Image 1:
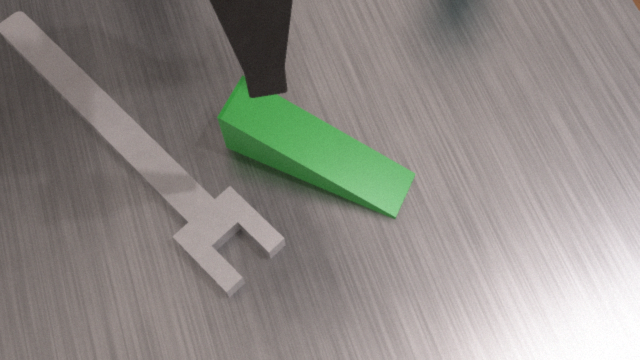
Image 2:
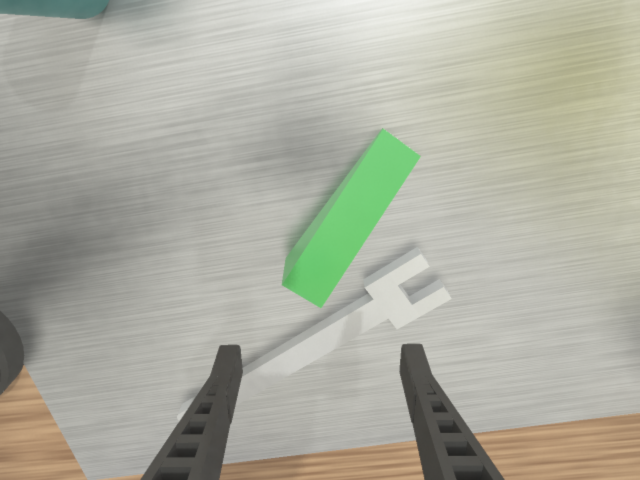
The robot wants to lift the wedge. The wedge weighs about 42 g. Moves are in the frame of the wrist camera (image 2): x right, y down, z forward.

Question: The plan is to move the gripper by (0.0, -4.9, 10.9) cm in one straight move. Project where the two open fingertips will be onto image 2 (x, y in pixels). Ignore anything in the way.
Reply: (271, 234) and (369, 234)

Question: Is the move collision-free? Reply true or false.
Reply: false

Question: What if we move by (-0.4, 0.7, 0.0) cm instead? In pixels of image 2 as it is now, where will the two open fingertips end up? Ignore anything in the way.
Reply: (231, 376) and (389, 375)

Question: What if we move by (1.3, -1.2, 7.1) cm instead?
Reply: (288, 302) and (400, 302)

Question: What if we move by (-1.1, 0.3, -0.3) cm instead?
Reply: (213, 370) and (373, 369)
